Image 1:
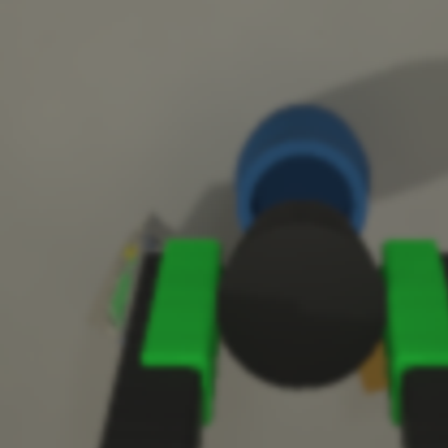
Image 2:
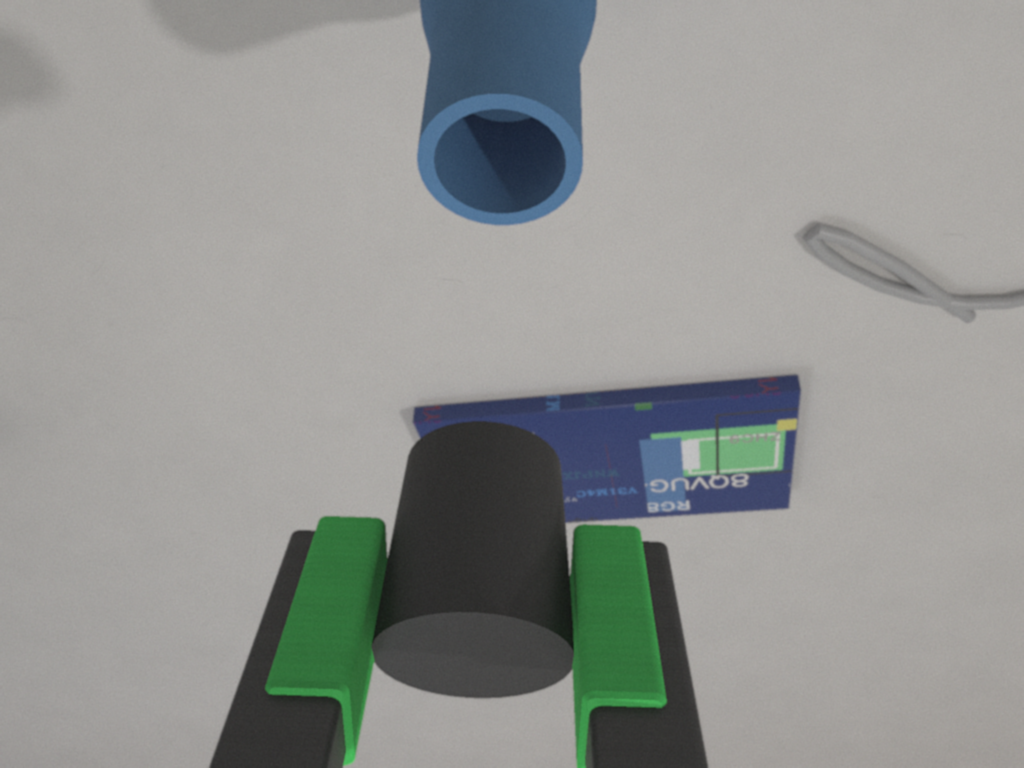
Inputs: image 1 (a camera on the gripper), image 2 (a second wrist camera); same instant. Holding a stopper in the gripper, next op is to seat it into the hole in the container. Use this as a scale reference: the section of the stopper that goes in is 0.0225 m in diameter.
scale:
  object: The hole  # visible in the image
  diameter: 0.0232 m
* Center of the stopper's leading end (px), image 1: (301, 262)
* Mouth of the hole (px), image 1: (302, 206)
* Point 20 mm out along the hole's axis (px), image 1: (302, 220)
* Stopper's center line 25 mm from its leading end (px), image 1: (301, 304)
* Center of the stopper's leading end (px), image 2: (484, 468)
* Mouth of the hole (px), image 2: (499, 164)
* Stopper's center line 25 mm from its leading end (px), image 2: (474, 641)
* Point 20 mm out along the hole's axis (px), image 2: (495, 244)
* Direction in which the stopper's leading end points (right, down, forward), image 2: [0.03, -0.77, 0.64]
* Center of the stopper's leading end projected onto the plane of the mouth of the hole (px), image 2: (500, 163)
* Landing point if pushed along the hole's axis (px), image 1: (302, 206)
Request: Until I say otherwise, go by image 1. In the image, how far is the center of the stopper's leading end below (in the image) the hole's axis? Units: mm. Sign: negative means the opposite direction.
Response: 0.2
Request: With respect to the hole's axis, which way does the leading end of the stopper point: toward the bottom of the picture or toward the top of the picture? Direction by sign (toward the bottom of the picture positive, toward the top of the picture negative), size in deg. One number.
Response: -3
